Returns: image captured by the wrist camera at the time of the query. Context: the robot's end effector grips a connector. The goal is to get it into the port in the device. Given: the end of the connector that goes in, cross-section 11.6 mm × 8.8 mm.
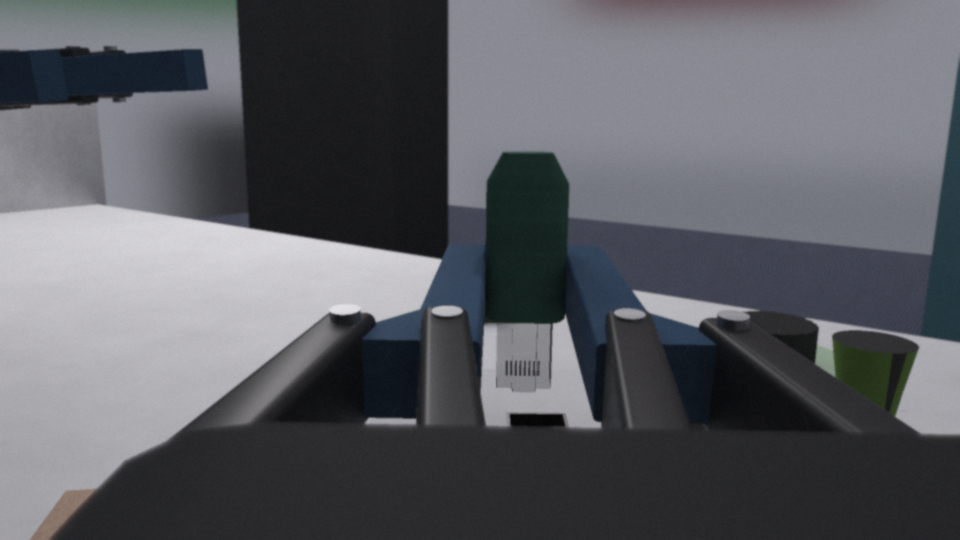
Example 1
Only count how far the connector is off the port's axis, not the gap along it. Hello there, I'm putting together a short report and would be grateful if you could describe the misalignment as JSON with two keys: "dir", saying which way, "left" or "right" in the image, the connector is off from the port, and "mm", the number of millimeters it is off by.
{"dir": "left", "mm": 3.3}
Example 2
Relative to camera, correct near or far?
Far
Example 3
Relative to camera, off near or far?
Near
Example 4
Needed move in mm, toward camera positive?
-1.0 mm
